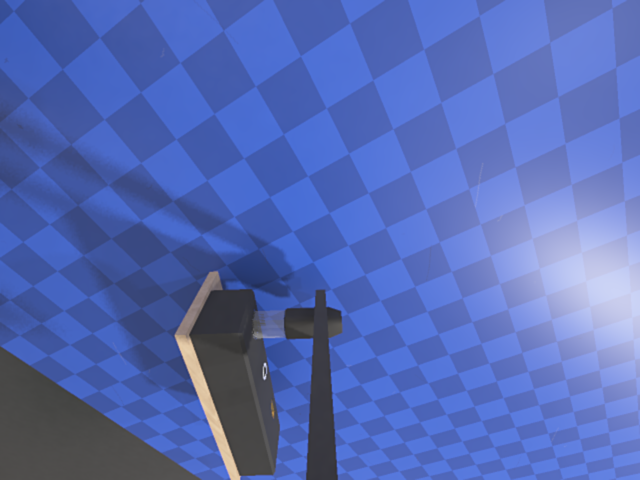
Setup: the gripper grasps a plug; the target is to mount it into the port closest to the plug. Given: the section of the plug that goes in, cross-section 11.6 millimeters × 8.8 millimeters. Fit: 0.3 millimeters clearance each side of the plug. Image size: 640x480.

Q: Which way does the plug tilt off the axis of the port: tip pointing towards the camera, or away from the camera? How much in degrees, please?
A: 0°
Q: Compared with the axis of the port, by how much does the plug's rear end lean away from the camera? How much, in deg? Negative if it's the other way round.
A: 0
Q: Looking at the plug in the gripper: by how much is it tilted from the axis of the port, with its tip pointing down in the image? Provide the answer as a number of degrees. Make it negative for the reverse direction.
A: 0
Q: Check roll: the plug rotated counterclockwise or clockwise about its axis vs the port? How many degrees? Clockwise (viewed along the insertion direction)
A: 0°
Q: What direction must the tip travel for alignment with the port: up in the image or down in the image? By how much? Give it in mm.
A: 0.0 mm
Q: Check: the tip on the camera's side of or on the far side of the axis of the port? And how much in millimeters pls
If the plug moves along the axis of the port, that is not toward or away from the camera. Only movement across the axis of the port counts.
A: Far side, 0.2 mm
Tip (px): [255, 324]
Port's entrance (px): [255, 324]
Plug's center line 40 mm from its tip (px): [336, 321]
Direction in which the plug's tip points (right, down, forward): [-1.00, 0.04, 0.03]
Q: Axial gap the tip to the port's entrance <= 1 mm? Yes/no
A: Yes
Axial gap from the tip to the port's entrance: 0.1 mm
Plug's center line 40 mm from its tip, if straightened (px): [336, 321]
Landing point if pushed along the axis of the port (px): [255, 324]
